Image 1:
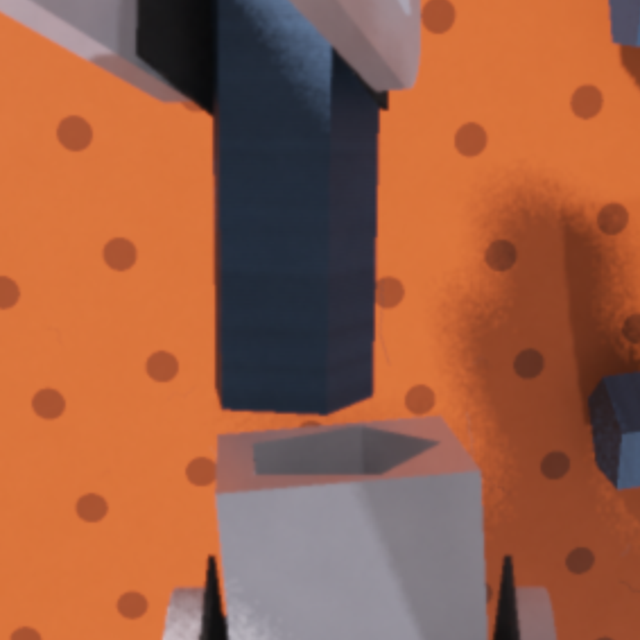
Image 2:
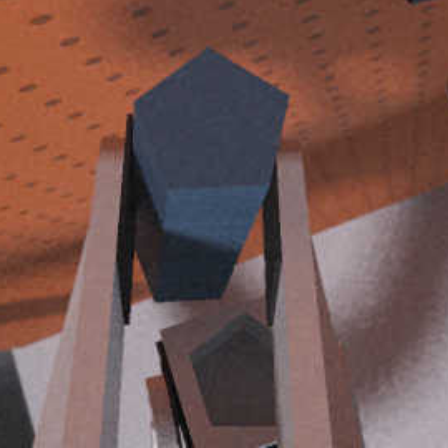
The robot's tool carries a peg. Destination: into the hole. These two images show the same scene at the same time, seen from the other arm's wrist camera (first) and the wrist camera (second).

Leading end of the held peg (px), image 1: [288, 398]
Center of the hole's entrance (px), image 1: [338, 451]
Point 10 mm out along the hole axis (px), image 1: [331, 350]
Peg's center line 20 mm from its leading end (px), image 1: [289, 221]
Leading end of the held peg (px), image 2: [185, 255]
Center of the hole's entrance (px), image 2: [246, 373]
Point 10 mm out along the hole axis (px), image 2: [248, 366]
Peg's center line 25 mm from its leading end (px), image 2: [193, 215]
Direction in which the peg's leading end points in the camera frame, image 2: [-0.07, 0.44, 0.89]
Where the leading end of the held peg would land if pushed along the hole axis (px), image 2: [185, 256]
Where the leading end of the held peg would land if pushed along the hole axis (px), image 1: [289, 406]
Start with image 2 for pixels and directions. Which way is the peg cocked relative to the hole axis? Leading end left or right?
Left
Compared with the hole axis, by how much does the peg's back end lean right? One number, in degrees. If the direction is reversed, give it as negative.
5
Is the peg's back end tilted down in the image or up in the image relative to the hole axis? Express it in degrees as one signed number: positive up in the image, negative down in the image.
1
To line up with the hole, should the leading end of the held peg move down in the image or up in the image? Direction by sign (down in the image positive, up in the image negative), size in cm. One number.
2.00
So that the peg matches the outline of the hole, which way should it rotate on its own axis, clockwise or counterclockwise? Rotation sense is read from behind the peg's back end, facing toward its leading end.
Clockwise
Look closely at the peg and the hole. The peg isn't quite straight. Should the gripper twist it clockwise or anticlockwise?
clockwise
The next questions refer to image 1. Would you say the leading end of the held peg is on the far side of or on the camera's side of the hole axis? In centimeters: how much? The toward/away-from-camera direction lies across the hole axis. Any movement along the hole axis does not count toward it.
2.21 cm to the far side
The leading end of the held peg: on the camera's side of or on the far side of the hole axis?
Far side
